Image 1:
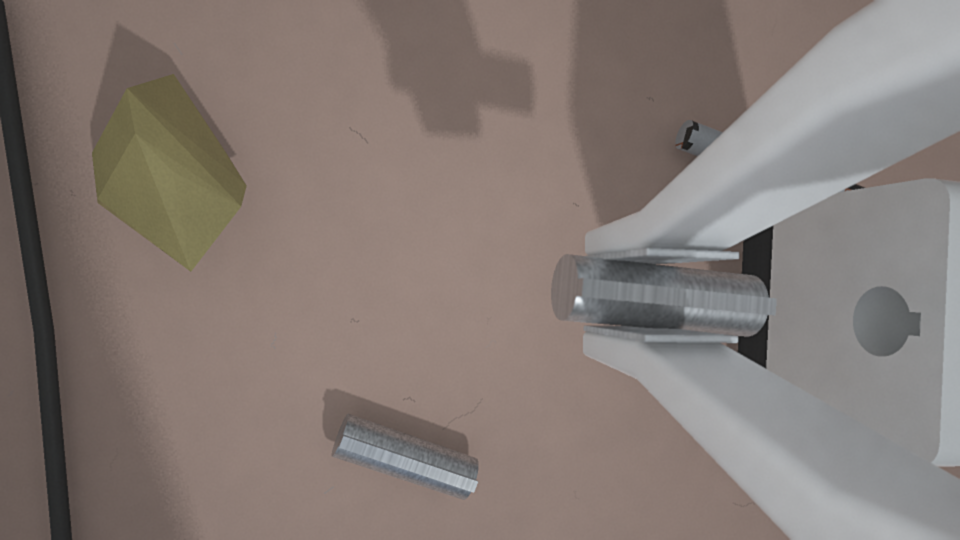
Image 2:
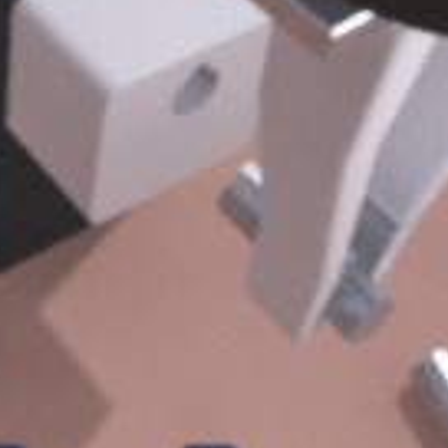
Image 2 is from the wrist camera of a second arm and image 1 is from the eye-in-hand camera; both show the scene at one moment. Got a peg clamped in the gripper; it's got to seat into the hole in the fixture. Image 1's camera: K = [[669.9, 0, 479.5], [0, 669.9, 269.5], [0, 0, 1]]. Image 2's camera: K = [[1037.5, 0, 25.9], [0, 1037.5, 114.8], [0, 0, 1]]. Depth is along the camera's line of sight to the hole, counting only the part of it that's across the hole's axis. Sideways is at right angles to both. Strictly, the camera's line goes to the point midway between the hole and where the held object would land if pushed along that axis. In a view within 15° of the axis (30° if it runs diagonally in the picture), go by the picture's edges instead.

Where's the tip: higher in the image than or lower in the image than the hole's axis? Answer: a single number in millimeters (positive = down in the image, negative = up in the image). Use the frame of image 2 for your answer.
10.2
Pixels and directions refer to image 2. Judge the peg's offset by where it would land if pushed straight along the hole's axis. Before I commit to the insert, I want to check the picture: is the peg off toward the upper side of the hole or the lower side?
It's off toward the lower side in the picture.
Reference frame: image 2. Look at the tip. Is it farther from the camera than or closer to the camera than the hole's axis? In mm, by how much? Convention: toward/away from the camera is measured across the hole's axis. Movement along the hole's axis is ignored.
10.6 mm farther
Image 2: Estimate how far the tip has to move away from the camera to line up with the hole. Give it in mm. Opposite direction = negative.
-10.6
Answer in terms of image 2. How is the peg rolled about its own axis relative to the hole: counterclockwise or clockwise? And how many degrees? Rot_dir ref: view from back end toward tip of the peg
1° counterclockwise
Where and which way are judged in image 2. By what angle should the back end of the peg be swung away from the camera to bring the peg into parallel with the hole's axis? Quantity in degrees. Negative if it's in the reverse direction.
3
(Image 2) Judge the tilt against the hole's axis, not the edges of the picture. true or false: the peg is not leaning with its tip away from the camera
false
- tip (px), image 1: [747, 305]
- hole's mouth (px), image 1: [880, 321]
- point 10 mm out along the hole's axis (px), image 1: [842, 319]
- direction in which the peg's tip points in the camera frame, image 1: [0.96, 0.10, 0.27]
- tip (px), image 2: [240, 190]
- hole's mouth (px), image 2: [195, 92]
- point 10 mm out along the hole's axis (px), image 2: [220, 116]
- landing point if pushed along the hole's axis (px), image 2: [181, 133]
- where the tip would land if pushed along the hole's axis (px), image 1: [831, 310]
